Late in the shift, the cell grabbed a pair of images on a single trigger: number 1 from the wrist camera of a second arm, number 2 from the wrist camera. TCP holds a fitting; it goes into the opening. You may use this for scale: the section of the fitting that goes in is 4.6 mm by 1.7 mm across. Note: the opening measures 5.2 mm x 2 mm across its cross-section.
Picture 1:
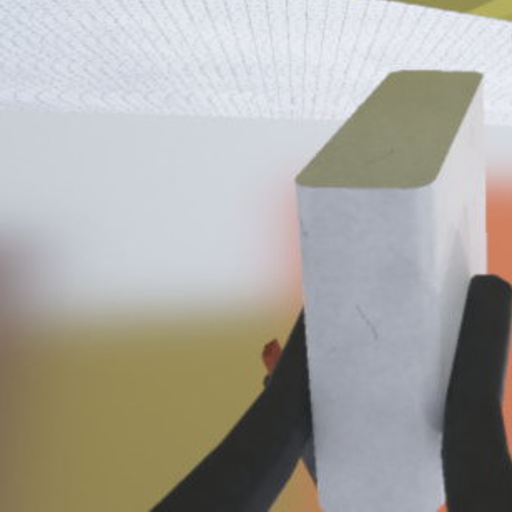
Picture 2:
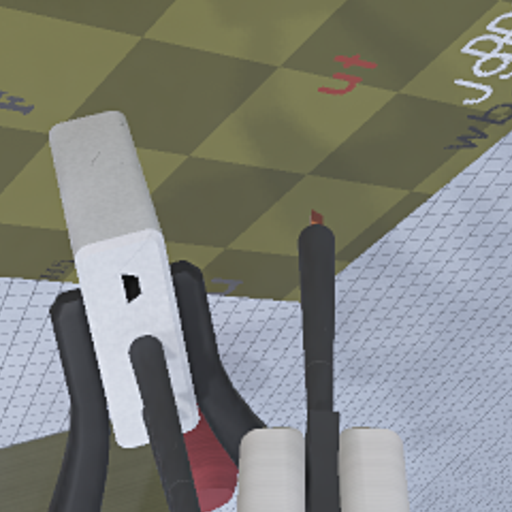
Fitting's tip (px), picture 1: [268, 348]
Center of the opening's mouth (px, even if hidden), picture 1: [430, 339]
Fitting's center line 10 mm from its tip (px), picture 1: [291, 399]
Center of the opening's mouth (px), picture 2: [132, 287]
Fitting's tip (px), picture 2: [316, 223]
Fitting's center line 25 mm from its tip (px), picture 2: [318, 327]
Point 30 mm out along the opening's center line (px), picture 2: [169, 426]
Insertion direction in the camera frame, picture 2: [-0.26, -0.38, 0.89]
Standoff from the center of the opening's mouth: 8.2 mm
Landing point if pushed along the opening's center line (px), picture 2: [300, 192]
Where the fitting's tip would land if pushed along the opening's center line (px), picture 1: [264, 301]

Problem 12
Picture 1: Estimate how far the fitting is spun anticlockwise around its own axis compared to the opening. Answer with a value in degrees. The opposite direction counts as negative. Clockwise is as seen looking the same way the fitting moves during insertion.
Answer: -12

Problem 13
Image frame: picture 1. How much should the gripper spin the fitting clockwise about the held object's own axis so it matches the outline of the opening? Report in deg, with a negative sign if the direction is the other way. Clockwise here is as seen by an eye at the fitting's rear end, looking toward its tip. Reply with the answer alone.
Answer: -12

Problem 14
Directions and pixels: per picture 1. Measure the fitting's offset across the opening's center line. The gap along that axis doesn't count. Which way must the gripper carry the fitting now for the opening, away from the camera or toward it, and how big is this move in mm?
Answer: Toward the camera, 16.9 mm.

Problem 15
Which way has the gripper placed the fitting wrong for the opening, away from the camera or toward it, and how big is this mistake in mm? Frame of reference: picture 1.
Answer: Away from the camera, 16.9 mm.

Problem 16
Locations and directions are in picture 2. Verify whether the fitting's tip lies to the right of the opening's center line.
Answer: Yes
